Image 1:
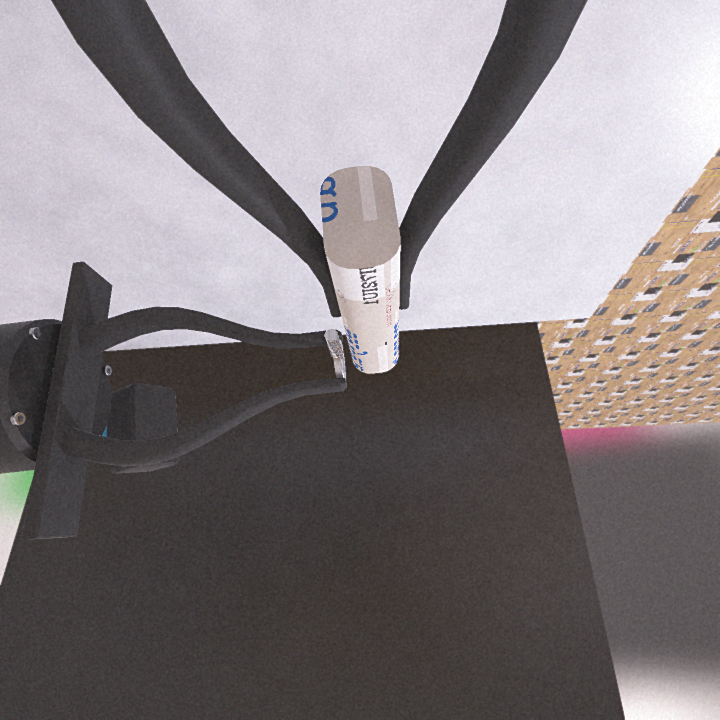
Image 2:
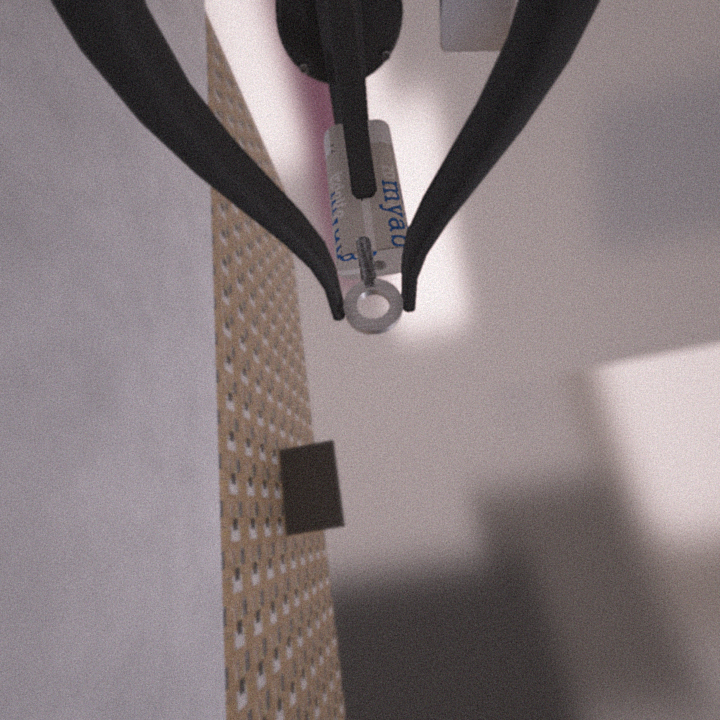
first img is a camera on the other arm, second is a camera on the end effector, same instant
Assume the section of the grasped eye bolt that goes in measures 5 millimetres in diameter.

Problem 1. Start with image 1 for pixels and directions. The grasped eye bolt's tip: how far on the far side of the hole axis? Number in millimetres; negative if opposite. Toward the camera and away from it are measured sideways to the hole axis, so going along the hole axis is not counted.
5.9
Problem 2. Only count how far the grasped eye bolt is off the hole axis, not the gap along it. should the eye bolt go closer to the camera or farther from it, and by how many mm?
closer to the camera, 5.9 mm
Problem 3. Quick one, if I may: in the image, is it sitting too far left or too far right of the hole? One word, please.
left
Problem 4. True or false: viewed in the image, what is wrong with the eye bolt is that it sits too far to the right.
False
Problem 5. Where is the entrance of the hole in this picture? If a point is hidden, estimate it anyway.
[375, 339]
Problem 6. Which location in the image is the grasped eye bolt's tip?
[331, 334]
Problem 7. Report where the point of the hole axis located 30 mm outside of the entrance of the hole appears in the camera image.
[378, 368]
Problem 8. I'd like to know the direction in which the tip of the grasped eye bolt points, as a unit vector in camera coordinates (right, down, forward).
[-0.08, -0.39, -0.92]
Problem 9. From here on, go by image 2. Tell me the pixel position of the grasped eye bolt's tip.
[363, 240]
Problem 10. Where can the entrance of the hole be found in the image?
[378, 265]
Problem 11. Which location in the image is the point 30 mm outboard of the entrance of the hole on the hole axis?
[388, 340]
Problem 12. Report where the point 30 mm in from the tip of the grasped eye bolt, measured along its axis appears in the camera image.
[375, 321]
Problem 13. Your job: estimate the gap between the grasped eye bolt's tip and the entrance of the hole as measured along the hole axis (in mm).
0.7 mm
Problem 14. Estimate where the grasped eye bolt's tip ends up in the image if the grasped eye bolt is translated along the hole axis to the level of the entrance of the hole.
[363, 238]
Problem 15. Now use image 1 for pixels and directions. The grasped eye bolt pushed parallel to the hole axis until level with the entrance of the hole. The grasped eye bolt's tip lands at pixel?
[330, 333]
